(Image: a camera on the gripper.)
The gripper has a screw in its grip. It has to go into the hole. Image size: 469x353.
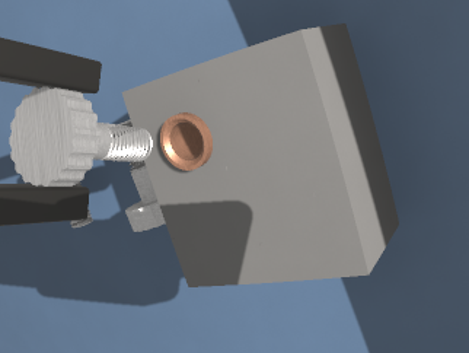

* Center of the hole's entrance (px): x=183, y=142
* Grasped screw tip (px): x=140, y=144
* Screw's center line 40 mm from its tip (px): x=54, y=137
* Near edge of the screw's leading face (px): x=152, y=139
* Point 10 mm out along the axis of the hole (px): x=165, y=150
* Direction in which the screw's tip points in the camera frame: [0.48, -0.01, 0.88]
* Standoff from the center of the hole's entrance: 3 mm
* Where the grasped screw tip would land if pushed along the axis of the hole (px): x=145, y=142
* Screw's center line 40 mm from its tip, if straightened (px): x=55, y=180

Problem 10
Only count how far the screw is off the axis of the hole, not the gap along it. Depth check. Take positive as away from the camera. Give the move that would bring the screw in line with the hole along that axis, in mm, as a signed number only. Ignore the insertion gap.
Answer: -15

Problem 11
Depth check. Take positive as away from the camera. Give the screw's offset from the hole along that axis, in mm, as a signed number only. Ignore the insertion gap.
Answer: +15

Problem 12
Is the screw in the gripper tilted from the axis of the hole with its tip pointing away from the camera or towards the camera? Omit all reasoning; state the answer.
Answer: Away

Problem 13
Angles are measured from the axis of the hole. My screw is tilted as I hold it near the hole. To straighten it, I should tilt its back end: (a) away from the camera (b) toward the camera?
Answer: a

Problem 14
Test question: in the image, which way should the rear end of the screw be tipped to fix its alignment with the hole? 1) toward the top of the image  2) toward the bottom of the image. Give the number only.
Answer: 2

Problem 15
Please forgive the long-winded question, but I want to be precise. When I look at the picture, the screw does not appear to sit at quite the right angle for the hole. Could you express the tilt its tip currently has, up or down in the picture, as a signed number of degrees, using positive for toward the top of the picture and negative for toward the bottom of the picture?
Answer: -17°

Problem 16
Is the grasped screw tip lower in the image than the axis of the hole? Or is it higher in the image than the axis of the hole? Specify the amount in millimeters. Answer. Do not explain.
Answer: Higher, 5 mm

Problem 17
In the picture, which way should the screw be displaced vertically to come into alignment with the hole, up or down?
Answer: Down
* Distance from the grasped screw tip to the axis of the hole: 16 mm
